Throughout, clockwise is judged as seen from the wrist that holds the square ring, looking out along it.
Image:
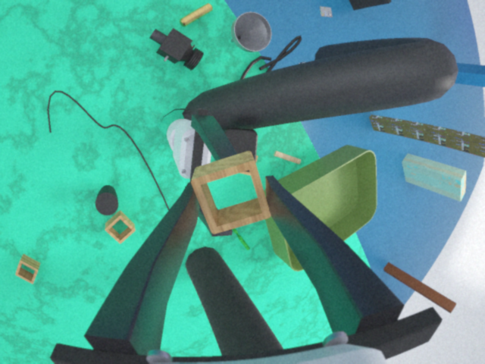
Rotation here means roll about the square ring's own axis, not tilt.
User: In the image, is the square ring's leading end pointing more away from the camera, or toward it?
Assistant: Away

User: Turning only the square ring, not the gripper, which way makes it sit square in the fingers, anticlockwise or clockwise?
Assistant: Clockwise

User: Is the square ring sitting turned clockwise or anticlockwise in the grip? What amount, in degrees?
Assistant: Anticlockwise, 13°
